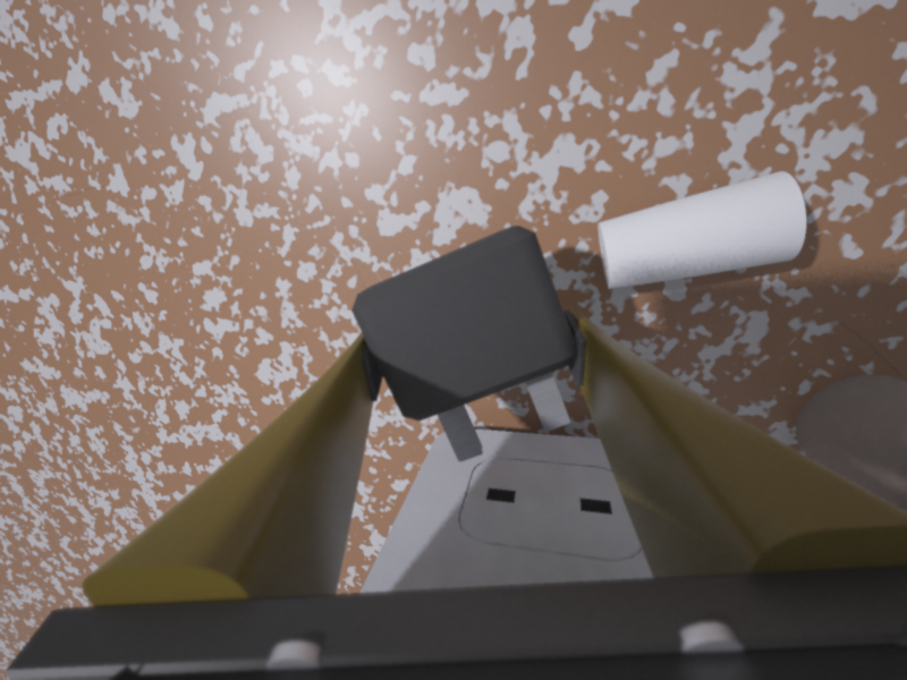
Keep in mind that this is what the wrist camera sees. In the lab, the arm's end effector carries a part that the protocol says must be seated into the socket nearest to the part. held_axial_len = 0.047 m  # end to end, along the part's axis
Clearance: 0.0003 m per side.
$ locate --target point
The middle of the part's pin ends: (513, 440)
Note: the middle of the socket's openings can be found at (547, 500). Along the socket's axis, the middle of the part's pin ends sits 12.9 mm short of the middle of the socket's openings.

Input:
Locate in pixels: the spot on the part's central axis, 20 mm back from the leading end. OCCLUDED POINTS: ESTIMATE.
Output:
(483, 367)
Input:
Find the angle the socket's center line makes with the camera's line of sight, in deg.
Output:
51
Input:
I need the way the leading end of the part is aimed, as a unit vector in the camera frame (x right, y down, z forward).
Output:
[0.39, 0.89, 0.23]
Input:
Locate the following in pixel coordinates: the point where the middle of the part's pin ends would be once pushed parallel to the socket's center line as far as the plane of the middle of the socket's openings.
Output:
(513, 484)
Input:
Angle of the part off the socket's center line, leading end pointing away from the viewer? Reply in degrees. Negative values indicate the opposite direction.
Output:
-1
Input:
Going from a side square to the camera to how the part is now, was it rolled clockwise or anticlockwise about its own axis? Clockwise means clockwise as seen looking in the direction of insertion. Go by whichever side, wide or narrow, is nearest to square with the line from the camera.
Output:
clockwise
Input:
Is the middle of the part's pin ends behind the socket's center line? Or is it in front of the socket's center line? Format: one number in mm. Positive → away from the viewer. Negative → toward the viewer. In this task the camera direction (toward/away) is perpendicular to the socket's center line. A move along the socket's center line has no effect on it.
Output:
4.9
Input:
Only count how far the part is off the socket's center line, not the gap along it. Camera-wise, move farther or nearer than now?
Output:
Nearer
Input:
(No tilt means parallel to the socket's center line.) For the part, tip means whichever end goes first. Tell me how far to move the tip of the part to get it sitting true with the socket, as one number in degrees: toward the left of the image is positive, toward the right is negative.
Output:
20°
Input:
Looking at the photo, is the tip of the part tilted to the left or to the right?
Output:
To the right.
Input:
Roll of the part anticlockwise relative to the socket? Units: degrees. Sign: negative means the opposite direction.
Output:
12
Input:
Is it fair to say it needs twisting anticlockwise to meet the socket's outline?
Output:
No
